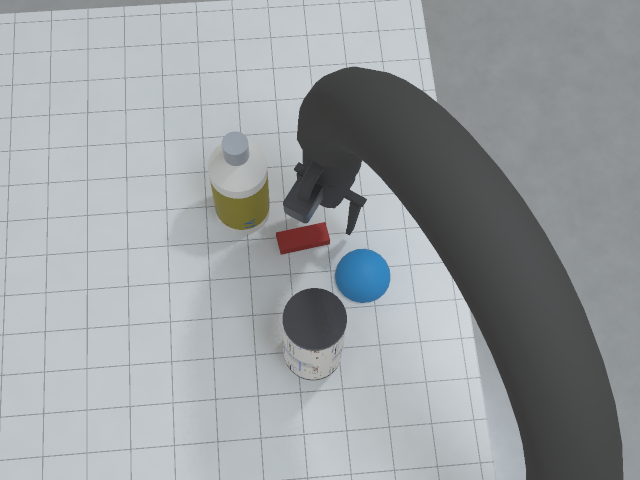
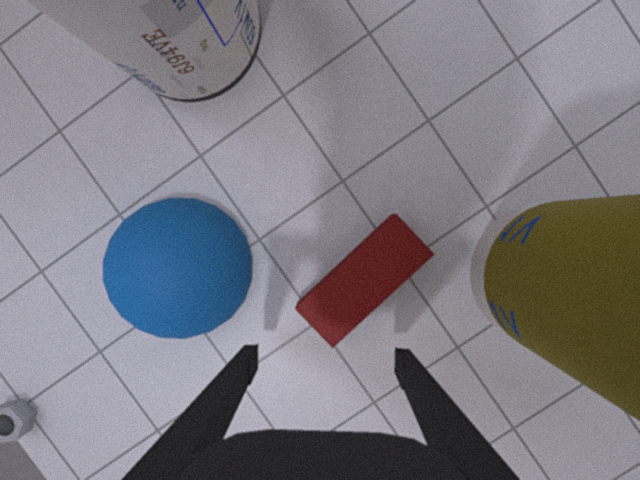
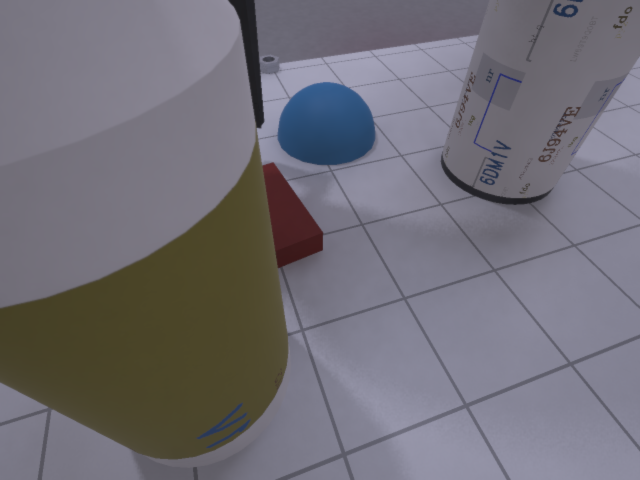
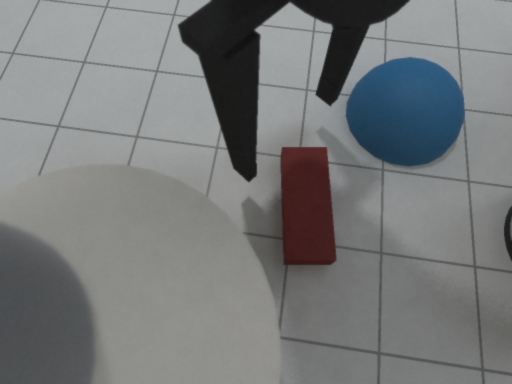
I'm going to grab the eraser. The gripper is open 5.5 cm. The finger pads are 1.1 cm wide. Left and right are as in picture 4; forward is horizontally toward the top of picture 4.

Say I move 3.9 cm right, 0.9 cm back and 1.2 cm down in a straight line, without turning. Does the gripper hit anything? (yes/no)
yes
